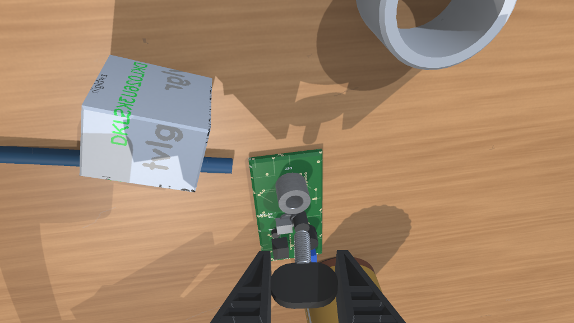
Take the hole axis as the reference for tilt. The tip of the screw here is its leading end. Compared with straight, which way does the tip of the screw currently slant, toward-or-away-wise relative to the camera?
Away from the camera
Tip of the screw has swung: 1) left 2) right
2
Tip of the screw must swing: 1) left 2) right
1
